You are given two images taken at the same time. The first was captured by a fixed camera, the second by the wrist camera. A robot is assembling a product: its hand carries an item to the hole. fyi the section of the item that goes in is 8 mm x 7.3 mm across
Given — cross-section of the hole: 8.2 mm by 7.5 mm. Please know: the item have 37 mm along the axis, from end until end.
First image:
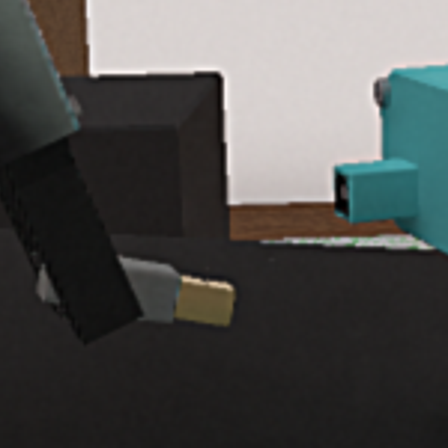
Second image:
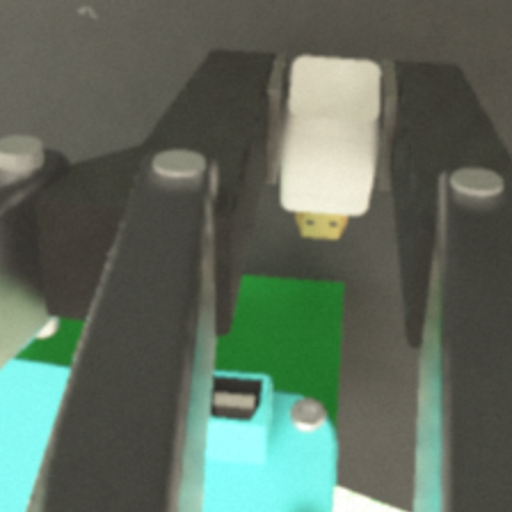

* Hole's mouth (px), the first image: [341, 194]
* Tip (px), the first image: [228, 304]
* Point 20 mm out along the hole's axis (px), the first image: [243, 203]
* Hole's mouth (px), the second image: [233, 398]
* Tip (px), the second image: [321, 217]
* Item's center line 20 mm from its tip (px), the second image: [327, 156]
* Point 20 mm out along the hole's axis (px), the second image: [227, 332]
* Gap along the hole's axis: 20.7 mm
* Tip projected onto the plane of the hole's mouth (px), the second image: [317, 293]
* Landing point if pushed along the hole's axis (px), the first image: [327, 293]

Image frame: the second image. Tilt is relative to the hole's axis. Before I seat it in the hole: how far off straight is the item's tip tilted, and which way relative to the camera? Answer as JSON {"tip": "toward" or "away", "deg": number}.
{"tip": "away", "deg": 16}

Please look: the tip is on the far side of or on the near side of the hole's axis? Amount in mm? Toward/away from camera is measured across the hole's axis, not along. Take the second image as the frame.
21.5 mm to the far side

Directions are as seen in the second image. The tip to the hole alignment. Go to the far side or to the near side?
Near side

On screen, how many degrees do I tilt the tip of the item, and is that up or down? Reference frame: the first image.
16°, up
